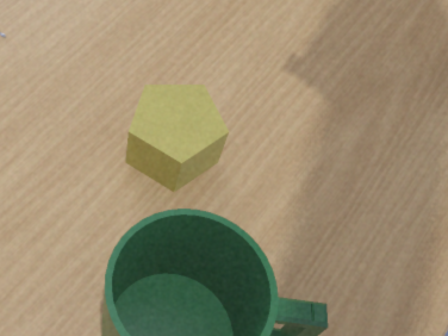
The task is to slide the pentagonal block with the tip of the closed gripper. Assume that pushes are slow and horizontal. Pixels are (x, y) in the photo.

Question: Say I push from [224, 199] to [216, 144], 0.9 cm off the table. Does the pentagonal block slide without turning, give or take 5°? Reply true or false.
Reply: false
